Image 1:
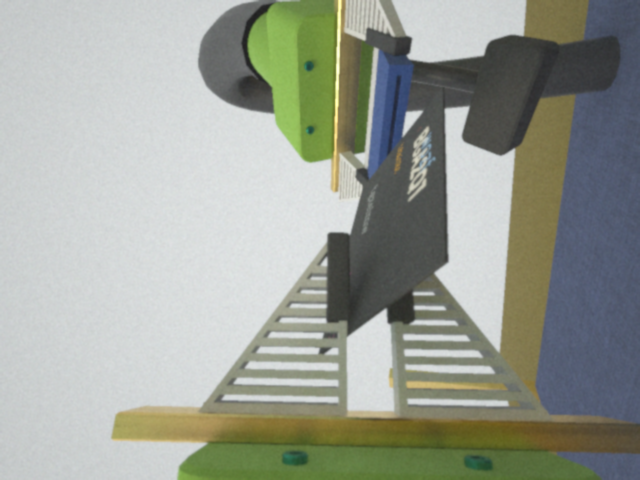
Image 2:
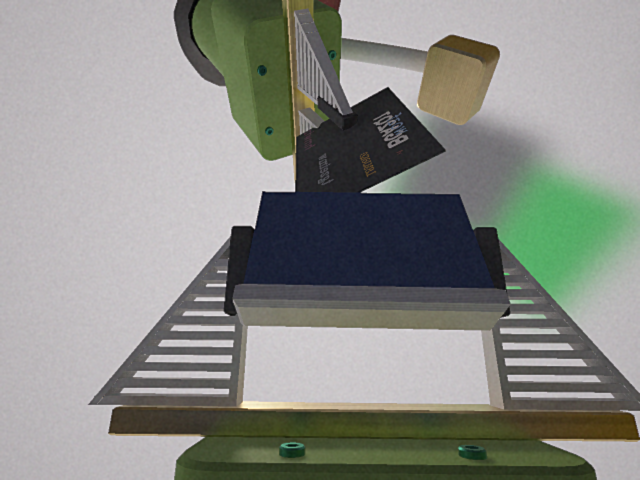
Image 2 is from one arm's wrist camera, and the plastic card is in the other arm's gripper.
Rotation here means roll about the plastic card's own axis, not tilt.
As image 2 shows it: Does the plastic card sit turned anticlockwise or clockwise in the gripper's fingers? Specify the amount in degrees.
Anticlockwise, 27 degrees
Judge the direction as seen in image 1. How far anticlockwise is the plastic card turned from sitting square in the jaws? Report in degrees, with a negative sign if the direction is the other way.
-27
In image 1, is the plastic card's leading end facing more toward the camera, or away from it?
Away
